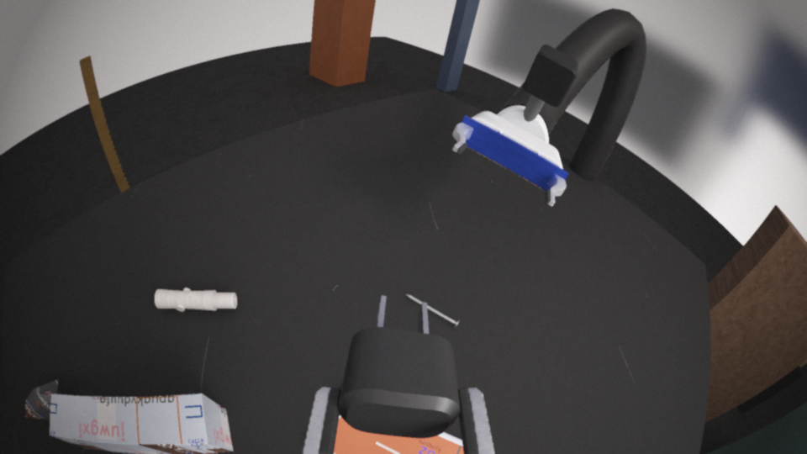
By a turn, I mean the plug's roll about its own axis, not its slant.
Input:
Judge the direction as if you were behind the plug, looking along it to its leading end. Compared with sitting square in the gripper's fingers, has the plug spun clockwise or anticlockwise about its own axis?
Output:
clockwise
